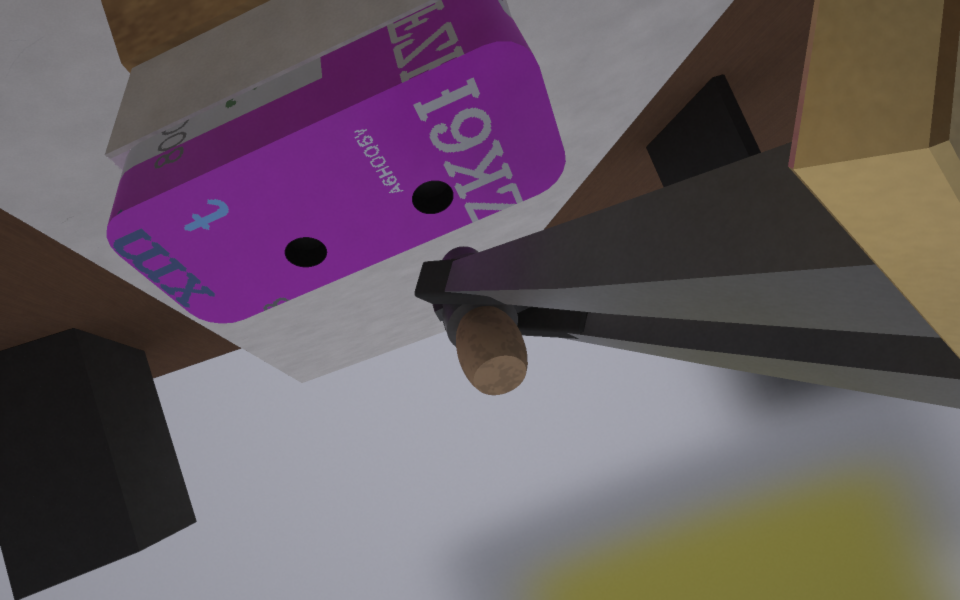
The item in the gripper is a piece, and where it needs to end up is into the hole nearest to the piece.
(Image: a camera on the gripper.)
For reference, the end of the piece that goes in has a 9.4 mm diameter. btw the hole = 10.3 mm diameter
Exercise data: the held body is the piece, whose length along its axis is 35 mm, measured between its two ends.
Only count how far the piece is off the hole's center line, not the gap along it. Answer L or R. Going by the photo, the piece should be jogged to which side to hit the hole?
L
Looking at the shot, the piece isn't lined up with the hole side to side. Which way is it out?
Right
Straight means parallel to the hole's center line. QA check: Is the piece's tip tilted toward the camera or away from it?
The tip is tilted 10.0° away from the camera.
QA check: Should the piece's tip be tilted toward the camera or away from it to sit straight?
The tip should be tilted 10.0° toward the camera.
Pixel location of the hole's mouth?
x=432, y=197
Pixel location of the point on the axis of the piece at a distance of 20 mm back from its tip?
x=481, y=321
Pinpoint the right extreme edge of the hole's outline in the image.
x=453, y=192
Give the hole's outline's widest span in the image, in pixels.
42 px
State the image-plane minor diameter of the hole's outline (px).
33 px
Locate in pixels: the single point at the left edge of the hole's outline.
x=412, y=203
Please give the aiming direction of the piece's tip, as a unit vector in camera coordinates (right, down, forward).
[-0.21, -0.60, 0.77]
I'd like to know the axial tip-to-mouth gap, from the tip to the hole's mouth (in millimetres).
23.9 mm
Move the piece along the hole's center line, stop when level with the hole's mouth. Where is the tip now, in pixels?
x=442, y=195
